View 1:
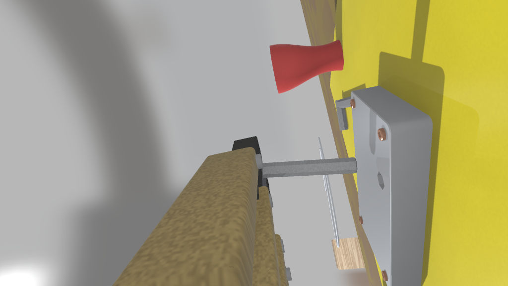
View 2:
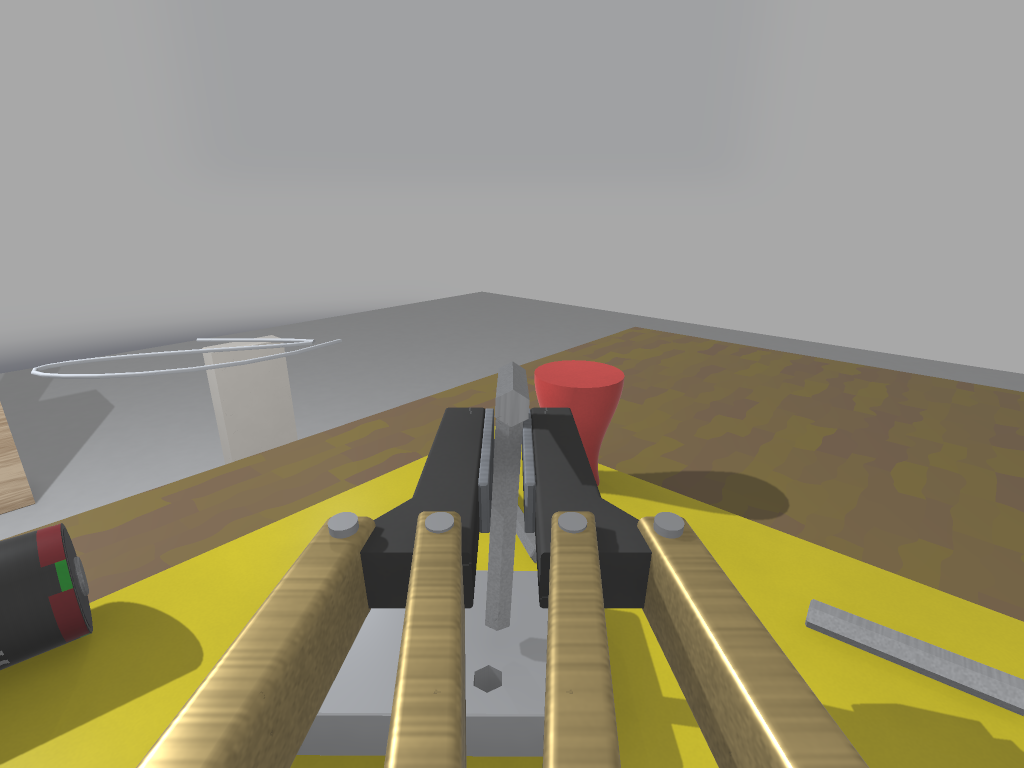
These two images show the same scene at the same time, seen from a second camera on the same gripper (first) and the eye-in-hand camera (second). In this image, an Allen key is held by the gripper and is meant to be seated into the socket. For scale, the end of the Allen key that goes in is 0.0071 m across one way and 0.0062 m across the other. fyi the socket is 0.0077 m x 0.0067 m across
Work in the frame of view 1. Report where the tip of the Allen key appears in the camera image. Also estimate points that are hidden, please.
[356, 165]
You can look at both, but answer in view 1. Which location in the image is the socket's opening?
[380, 180]
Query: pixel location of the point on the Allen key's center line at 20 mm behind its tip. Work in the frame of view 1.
[310, 167]
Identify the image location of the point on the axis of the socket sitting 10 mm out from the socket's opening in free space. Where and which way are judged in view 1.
[354, 184]
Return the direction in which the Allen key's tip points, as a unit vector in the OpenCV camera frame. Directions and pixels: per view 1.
[0.97, -0.08, -0.23]
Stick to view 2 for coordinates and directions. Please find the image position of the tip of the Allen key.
[497, 622]
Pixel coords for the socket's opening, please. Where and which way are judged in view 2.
[487, 678]
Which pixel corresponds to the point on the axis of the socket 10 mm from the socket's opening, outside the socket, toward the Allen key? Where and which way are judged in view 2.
[487, 645]
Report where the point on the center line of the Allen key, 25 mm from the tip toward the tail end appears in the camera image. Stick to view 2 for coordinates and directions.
[502, 533]
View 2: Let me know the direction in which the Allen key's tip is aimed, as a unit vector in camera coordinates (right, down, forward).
[-0.06, 0.97, 0.24]
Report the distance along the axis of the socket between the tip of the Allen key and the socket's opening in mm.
6.5 mm
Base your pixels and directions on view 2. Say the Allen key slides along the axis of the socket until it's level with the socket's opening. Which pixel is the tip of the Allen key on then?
[497, 642]
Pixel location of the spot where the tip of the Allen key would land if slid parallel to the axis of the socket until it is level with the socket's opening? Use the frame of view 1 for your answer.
[371, 162]
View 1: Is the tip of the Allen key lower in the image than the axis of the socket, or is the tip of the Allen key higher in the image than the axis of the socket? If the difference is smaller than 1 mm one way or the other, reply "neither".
higher
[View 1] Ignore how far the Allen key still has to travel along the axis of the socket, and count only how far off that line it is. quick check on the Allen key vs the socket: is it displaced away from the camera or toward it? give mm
away from the camera, 7.7 mm
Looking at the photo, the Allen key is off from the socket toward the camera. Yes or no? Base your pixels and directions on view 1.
No
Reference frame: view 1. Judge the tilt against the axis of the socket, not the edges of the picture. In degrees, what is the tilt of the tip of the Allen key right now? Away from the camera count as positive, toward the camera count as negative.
-2.4°
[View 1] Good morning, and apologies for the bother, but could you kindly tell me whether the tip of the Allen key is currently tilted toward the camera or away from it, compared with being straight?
Toward
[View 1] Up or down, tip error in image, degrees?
Down 5.7°
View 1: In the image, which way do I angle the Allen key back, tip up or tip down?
Tip up
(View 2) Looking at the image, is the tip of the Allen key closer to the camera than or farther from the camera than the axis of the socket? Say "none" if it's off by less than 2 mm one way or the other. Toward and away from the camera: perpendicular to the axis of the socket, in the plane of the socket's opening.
farther
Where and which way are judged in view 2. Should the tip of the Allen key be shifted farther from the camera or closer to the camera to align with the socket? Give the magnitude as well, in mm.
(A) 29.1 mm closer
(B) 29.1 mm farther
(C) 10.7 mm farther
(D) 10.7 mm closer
D
